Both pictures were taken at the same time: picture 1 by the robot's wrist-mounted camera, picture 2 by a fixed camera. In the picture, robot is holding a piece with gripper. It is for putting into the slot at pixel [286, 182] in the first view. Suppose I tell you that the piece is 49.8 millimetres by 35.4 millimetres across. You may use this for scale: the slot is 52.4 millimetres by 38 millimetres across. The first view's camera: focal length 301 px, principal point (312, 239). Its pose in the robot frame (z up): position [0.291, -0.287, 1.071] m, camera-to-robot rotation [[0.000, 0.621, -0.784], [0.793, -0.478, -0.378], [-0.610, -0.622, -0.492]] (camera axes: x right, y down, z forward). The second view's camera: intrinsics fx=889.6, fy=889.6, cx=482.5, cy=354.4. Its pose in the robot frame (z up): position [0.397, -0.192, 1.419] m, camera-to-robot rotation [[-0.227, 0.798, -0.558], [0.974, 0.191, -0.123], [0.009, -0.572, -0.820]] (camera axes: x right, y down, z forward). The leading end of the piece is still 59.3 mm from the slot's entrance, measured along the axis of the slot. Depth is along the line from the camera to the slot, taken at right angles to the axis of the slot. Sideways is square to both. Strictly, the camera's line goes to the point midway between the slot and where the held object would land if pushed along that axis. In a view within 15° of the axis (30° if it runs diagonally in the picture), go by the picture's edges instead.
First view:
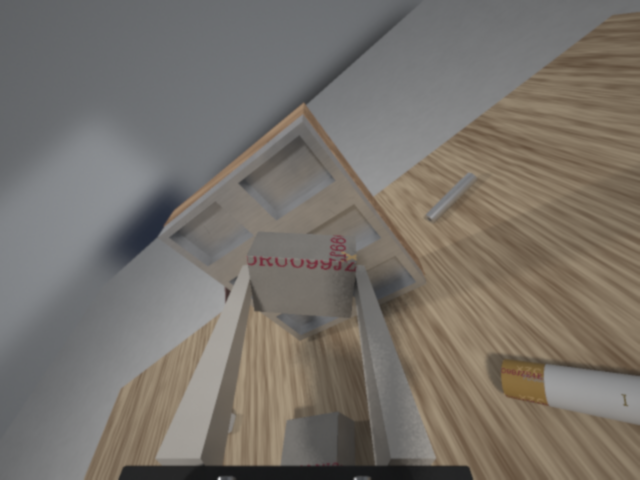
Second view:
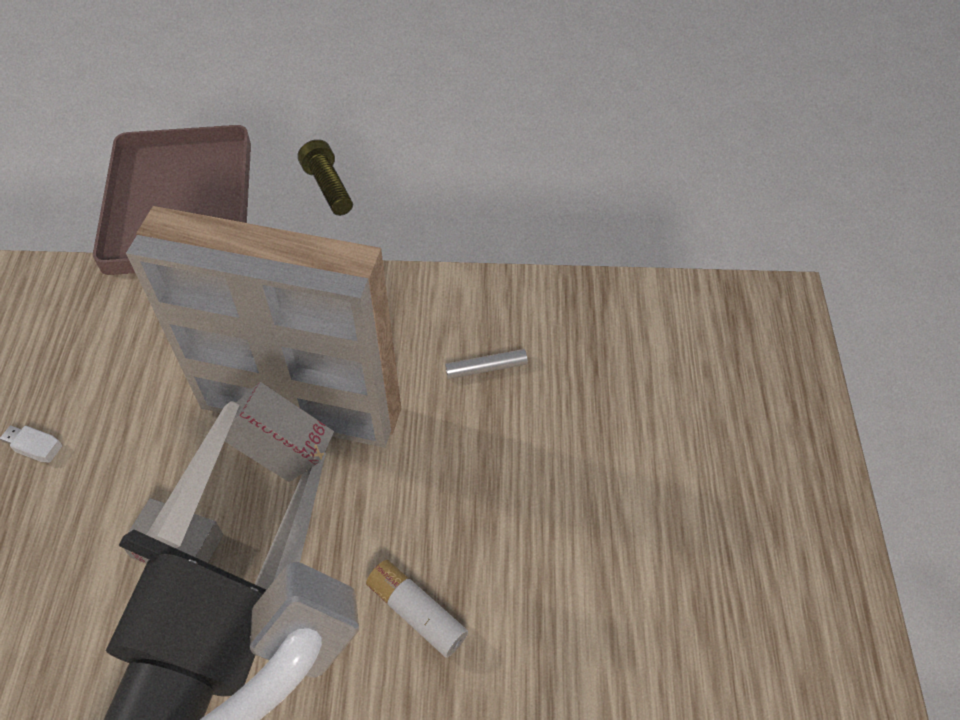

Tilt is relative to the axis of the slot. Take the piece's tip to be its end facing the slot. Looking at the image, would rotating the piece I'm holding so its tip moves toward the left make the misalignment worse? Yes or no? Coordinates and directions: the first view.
No

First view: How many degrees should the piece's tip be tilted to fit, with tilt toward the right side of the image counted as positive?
-5.8°

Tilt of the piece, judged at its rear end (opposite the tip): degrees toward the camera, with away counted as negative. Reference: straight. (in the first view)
5.2°

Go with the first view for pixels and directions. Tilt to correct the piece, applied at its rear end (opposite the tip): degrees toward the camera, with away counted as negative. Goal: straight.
-5.2°

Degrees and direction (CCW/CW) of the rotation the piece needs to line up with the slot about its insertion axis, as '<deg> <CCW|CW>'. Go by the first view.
37.6 CCW

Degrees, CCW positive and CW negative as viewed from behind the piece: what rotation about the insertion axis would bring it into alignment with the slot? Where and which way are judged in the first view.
37.6°

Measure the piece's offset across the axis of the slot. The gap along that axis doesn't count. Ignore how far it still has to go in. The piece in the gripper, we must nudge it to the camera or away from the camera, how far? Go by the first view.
To the camera, 15 mm.

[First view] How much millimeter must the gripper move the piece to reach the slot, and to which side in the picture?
15 mm to the left

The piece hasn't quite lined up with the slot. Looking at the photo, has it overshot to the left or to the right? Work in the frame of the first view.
It has overshot to the right.

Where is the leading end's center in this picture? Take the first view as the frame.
(306, 261)

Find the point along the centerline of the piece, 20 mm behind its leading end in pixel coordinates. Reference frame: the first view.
(301, 286)

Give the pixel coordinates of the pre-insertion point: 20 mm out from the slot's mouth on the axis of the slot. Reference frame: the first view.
(284, 197)

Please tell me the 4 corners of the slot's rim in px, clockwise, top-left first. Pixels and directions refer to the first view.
(237, 183), (299, 135), (335, 180), (276, 220)

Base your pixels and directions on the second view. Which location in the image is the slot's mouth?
(311, 313)

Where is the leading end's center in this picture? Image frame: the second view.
(282, 418)

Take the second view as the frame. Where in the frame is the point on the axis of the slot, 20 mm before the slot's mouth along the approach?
(299, 340)

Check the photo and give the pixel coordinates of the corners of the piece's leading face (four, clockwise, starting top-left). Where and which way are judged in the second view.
(231, 405), (260, 381), (334, 431), (303, 452)

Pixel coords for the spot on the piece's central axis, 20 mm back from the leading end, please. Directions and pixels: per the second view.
(268, 445)

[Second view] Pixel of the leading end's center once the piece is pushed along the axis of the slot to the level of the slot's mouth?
(317, 335)

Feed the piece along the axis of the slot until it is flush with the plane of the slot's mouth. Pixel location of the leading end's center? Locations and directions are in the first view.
(307, 203)
